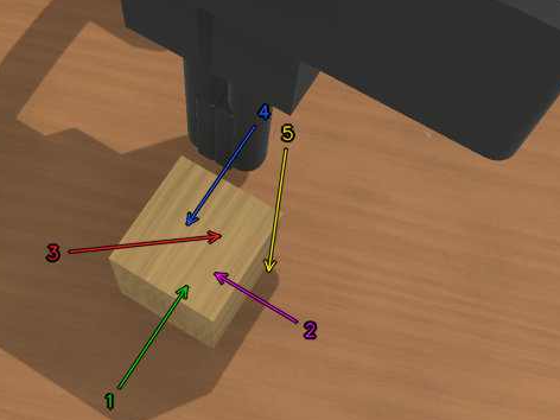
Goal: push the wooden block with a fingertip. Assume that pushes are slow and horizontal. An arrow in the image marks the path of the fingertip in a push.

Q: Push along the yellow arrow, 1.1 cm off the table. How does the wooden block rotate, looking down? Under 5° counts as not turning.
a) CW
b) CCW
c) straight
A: a
